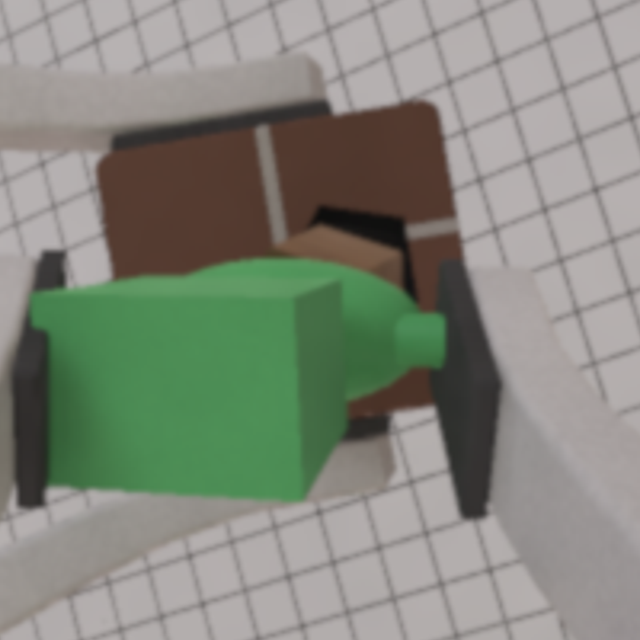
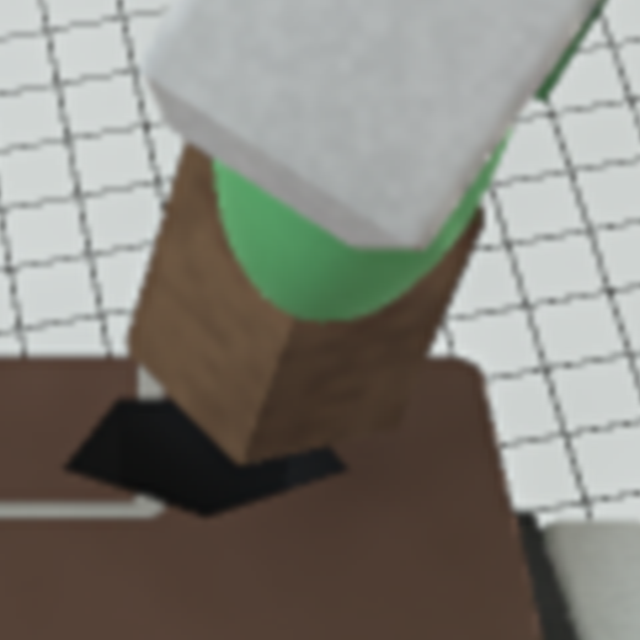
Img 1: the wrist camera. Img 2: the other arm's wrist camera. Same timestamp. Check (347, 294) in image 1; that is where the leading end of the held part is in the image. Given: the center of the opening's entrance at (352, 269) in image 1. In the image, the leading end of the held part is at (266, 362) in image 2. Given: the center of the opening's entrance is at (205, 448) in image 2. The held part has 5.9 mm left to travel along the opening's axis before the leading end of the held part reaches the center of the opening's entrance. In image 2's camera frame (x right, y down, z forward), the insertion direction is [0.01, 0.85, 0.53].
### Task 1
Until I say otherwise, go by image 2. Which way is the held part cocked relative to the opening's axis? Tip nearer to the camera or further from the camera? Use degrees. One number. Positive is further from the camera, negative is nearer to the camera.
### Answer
+22.8
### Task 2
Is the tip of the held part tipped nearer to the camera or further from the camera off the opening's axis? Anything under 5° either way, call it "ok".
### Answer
further
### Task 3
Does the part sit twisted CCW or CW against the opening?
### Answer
It sits twisted 9.4° CW.
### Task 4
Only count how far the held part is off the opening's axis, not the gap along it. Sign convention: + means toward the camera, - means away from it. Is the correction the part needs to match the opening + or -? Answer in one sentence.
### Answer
The correction is -.
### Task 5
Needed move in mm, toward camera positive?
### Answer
-1.3 mm
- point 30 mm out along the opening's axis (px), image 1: (365, 232)
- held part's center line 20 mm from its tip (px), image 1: (284, 329)
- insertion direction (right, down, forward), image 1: [0.03, 0.04, 1.00]
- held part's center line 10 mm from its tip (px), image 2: (313, 233)
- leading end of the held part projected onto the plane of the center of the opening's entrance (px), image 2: (263, 460)
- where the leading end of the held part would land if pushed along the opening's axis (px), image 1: (345, 299)
